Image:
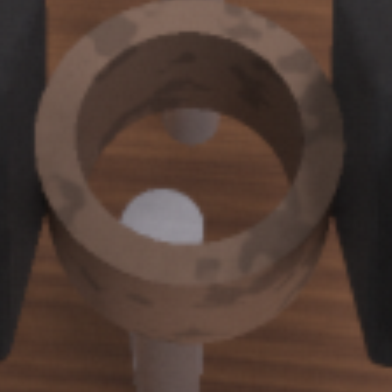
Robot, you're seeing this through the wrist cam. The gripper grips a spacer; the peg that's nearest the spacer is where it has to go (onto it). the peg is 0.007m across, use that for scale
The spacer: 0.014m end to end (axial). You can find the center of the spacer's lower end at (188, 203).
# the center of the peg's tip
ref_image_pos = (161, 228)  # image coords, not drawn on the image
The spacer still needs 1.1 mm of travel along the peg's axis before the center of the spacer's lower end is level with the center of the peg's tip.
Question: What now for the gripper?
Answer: It's lined up and straight, so push it straight on.
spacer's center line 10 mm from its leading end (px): (188, 153)
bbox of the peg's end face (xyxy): [120, 189, 203, 269]
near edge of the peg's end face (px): (162, 269)
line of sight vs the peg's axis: 21 degrees
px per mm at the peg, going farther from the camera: 11.6
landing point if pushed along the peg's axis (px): (188, 208)
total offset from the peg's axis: 2.8 mm
